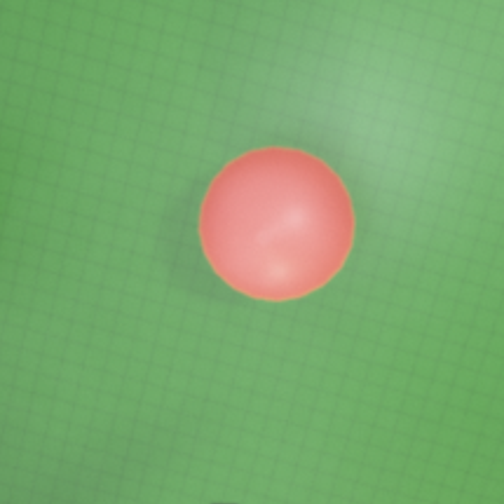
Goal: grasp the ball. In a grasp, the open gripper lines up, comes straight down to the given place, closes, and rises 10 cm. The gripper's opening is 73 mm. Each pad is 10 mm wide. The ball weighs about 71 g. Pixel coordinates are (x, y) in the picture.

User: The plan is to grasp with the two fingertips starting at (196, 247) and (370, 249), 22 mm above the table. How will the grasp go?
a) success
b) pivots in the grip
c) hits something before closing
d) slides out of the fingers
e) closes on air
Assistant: a
